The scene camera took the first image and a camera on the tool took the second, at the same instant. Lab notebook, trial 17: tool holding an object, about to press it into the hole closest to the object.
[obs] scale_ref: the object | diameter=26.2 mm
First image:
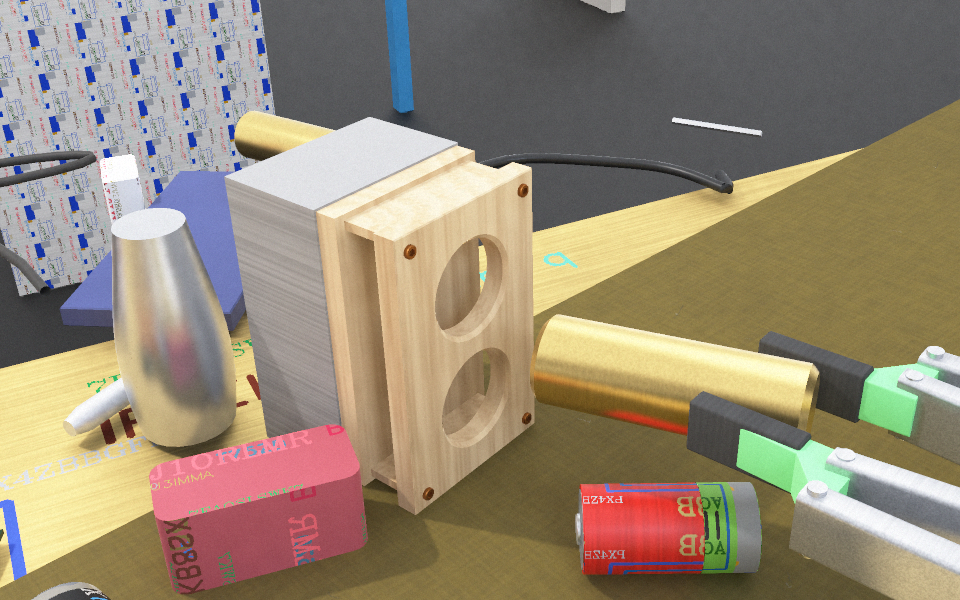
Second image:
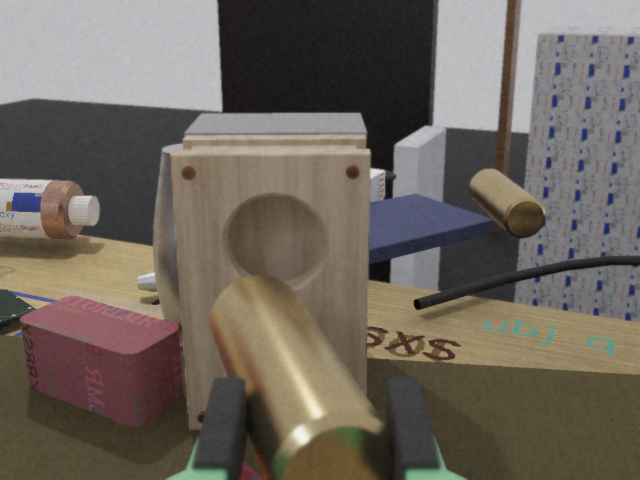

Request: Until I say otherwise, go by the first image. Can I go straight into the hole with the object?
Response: Not yet. Tilt the object's rear end 10° toward the bottom of the picture and 13° nearer to the camera, pivoting on its tip. Shift the object 11.0 mm toward the top of the picture and 3.1 mm nearer to the camera. Then push it straight in.
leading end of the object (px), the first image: (543, 357)
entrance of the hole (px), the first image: (473, 288)
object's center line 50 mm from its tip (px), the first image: (714, 393)
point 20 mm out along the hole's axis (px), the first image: (524, 308)
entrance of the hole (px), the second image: (275, 245)
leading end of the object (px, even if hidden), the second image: (254, 315)
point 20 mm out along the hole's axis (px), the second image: (271, 267)
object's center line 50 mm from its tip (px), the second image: (301, 406)
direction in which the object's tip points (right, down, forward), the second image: [-0.28, -0.31, 0.91]
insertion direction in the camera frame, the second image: [0.00, -0.32, 0.95]
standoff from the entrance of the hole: 30.3 mm
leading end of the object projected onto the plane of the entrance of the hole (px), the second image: (262, 275)
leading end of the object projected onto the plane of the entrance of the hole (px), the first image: (465, 324)
